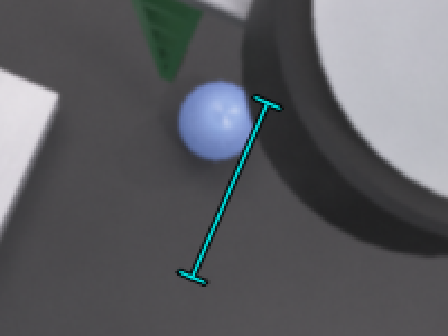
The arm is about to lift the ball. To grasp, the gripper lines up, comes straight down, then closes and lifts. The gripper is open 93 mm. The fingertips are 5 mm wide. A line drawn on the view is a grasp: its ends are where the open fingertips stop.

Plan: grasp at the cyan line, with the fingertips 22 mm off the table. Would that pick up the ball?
No.
